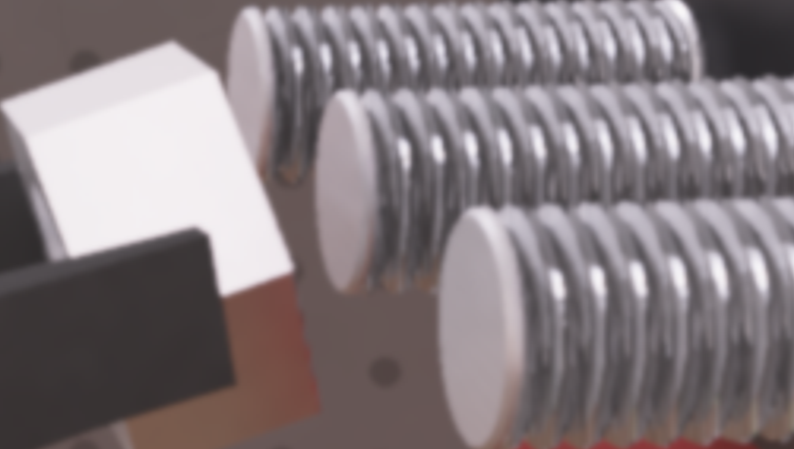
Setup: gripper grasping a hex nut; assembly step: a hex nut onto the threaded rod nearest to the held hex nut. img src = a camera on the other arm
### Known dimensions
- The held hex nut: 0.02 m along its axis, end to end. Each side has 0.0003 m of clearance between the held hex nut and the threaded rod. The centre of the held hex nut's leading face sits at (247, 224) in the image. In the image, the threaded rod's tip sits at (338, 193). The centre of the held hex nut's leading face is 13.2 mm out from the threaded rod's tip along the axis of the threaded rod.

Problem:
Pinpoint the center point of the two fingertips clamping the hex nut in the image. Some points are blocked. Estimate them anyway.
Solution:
(141, 257)
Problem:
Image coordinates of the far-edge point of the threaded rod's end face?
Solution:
(316, 194)
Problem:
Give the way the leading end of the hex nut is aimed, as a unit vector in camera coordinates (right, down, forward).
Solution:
[0.94, -0.34, 0.04]
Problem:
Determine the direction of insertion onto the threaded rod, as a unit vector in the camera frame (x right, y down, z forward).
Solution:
[0.99, -0.04, 0.13]
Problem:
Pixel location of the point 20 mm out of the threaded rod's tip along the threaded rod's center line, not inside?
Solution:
(164, 199)
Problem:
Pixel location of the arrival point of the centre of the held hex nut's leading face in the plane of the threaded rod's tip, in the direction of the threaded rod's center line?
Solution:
(366, 219)
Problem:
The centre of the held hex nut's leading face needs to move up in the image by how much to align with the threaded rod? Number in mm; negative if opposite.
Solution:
3.0
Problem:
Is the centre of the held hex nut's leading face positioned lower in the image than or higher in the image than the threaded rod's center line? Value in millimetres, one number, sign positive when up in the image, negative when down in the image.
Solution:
-3.0
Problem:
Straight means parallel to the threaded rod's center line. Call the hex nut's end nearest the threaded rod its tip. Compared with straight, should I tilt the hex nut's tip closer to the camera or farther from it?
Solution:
Farther from the camera.
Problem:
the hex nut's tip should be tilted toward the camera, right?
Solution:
no
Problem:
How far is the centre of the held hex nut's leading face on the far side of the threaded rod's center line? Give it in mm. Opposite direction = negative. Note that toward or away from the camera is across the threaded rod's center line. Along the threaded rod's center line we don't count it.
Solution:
-12.7
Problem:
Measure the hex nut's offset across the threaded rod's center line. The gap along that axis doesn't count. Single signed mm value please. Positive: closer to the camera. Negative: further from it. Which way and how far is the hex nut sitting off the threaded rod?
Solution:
12.7
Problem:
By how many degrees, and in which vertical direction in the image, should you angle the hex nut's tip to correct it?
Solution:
18° down
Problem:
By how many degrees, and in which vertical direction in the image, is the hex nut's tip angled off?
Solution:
18° up
